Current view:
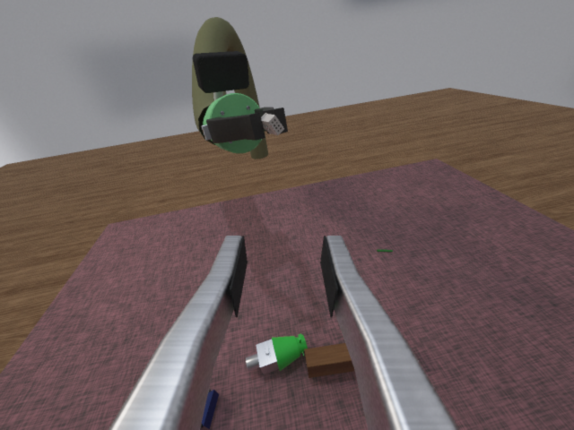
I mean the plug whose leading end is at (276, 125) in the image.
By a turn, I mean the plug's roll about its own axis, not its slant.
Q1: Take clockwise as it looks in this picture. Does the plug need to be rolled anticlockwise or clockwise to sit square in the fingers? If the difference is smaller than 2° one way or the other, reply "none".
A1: Clockwise
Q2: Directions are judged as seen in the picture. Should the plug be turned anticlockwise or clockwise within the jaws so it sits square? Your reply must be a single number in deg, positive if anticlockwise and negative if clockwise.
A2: -29
